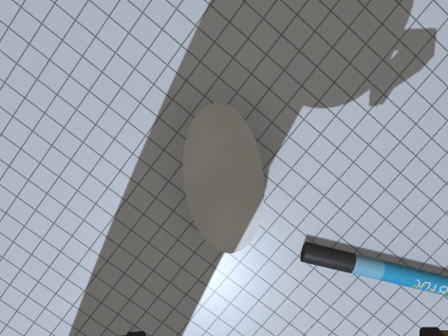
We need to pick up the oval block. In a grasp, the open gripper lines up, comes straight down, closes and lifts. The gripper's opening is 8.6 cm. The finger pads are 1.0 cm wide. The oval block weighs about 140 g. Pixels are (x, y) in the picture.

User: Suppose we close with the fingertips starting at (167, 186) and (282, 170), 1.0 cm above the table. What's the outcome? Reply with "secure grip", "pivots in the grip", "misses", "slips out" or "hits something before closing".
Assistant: secure grip
